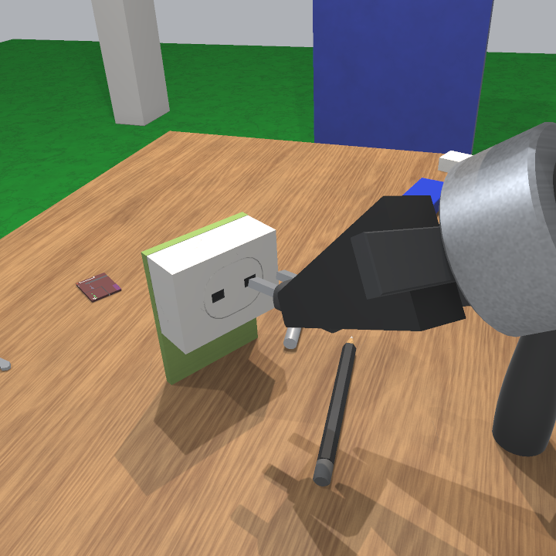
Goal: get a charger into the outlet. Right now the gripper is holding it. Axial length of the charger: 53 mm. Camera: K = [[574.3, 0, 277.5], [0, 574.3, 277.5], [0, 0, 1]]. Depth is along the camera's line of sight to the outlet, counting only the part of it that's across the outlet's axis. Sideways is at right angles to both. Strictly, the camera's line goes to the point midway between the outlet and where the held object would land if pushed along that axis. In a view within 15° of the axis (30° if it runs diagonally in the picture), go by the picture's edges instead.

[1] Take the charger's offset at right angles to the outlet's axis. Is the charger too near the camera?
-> Yes

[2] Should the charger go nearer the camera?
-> No

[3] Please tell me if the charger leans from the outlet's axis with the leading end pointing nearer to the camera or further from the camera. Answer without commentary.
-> nearer

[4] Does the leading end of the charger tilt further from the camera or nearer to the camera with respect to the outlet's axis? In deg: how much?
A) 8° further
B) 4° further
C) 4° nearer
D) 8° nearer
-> D

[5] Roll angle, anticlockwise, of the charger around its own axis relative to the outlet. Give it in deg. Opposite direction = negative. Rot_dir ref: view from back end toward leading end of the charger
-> -18

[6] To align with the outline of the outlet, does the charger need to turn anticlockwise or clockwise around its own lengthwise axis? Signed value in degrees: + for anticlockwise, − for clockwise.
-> 18

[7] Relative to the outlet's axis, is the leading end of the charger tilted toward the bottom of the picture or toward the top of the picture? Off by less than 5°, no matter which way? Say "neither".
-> down

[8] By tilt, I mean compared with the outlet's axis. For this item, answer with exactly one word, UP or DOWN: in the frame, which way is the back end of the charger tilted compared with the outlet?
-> UP

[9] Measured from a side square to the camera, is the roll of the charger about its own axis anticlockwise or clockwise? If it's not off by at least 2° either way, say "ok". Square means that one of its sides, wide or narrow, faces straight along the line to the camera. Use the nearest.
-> anticlockwise

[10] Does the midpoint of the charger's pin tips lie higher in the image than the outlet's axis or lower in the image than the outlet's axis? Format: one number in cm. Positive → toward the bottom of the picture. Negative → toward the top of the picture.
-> -1.37

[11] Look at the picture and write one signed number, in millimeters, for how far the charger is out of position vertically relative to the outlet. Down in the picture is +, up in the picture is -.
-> -13.7 mm

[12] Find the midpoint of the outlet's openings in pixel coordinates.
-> (234, 288)

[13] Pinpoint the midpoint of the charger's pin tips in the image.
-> (266, 277)

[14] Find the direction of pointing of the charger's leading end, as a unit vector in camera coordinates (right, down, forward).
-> [-0.78, -0.31, 0.54]

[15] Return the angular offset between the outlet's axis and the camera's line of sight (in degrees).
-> 46°

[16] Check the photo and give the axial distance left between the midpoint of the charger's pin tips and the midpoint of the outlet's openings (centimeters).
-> 3.05 cm

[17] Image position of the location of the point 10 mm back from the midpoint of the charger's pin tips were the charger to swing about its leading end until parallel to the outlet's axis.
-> (279, 285)

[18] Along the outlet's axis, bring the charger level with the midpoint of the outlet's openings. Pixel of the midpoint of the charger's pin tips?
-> (230, 255)
